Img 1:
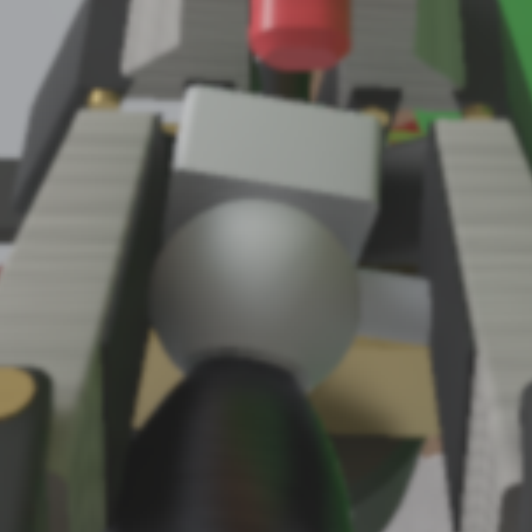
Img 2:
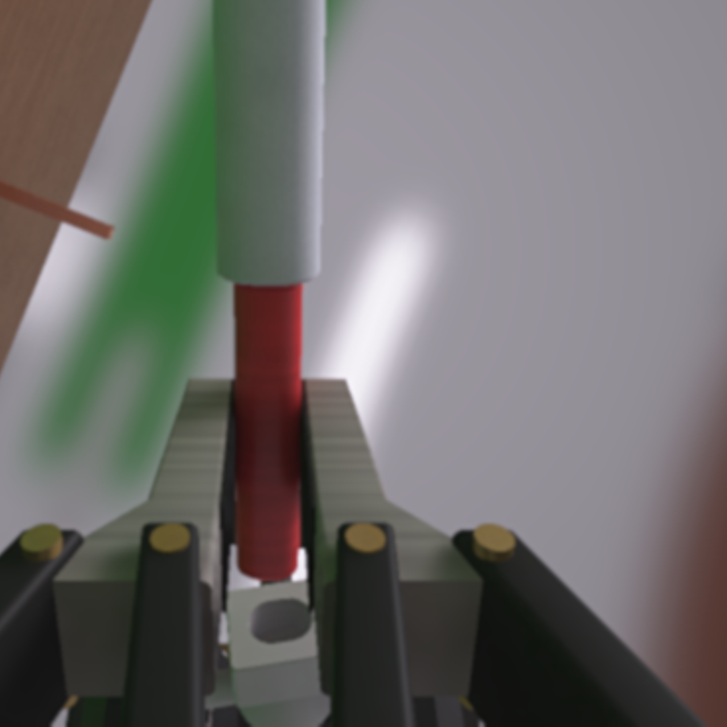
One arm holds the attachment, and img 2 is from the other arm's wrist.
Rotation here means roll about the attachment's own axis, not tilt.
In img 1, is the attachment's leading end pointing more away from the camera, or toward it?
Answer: away
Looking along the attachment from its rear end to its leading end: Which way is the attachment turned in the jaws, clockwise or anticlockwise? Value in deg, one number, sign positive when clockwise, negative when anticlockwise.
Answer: 8
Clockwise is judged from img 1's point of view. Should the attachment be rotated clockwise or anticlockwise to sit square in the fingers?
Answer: anticlockwise
